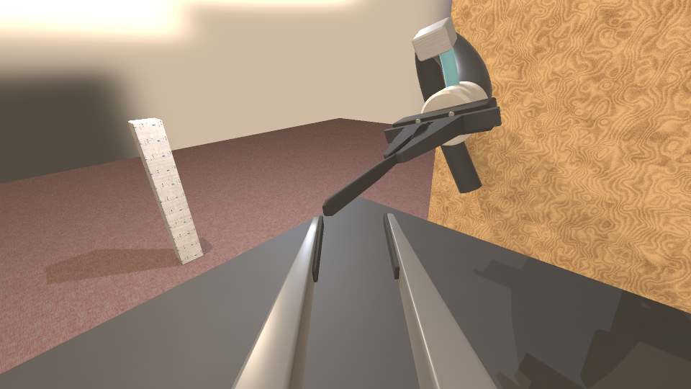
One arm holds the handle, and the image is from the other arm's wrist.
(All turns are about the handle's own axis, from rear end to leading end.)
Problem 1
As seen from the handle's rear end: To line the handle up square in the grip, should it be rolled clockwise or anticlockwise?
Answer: Clockwise
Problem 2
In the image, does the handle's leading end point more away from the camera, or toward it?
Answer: Toward
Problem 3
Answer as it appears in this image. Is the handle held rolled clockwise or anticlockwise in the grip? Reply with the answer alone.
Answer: Clockwise
